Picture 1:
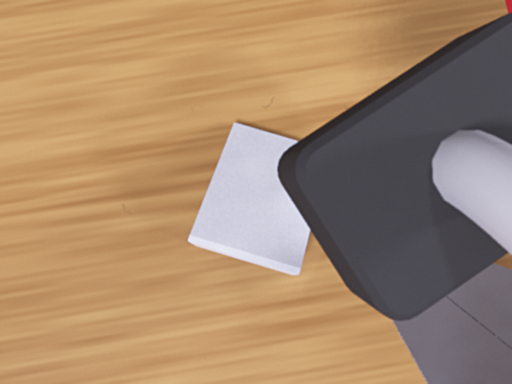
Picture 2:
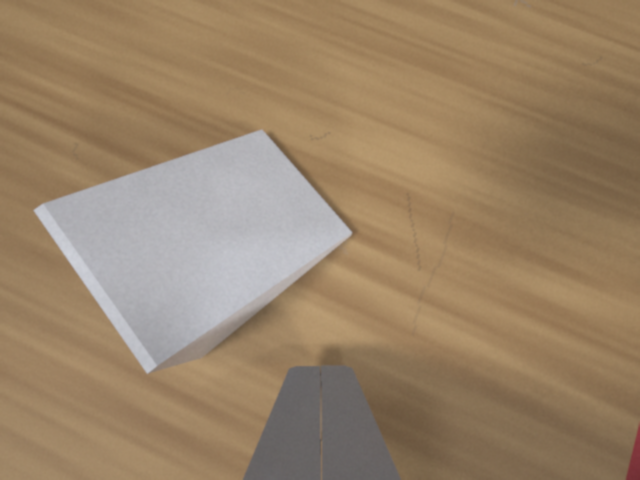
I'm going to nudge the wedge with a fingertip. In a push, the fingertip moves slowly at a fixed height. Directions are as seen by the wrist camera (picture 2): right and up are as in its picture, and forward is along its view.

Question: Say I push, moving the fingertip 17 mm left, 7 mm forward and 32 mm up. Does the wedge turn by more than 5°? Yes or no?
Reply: Yes
